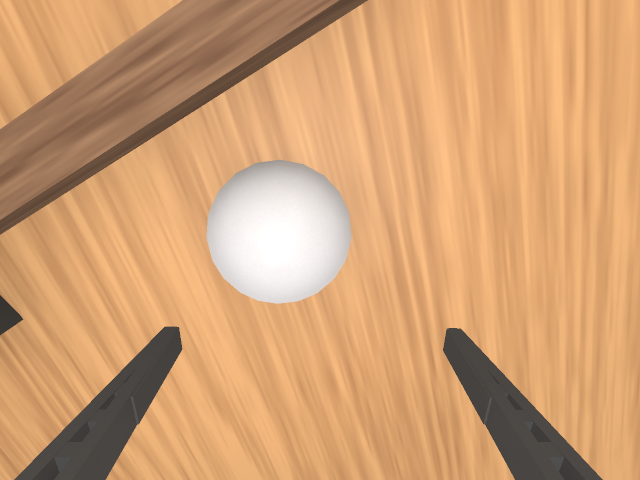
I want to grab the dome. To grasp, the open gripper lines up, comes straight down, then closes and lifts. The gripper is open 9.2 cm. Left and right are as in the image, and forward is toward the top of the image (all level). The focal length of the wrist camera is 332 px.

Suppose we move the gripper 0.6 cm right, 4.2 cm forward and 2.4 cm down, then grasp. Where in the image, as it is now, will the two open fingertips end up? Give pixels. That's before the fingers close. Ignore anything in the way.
[206, 203] and [452, 206]

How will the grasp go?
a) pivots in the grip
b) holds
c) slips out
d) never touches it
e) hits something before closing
c
